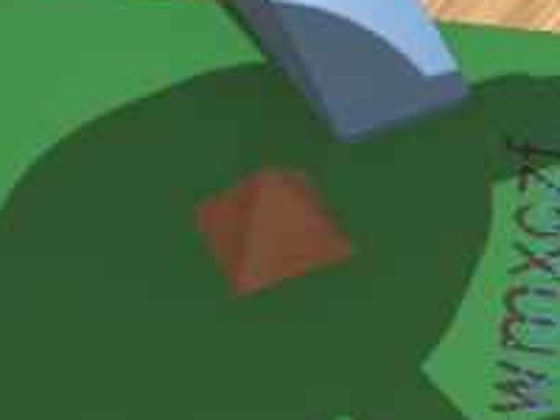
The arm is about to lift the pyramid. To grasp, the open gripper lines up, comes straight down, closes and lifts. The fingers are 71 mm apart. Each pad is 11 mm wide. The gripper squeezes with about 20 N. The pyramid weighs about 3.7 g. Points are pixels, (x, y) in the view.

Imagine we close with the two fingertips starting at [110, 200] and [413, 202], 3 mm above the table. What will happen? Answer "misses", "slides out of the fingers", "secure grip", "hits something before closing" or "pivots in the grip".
slides out of the fingers
